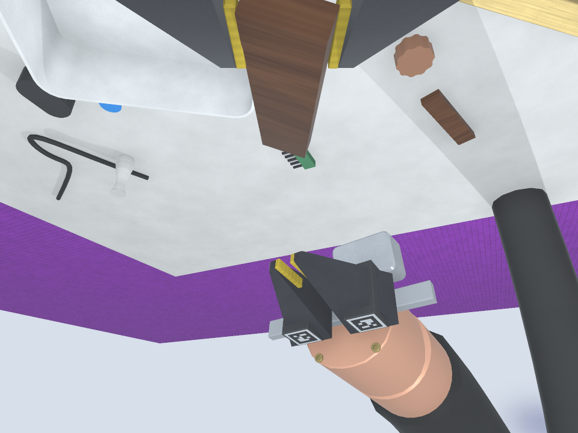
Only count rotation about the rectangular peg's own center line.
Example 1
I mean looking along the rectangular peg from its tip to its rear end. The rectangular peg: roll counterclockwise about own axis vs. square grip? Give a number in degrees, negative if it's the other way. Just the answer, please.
19
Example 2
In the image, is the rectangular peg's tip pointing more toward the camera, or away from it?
away
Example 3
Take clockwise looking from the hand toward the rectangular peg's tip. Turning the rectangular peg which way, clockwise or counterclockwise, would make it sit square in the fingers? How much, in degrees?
counterclockwise, 19 degrees
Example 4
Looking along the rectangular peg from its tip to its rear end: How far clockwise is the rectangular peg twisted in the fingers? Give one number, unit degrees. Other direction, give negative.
-19
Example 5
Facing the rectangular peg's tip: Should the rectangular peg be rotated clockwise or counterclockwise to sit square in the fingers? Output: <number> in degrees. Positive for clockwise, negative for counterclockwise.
19
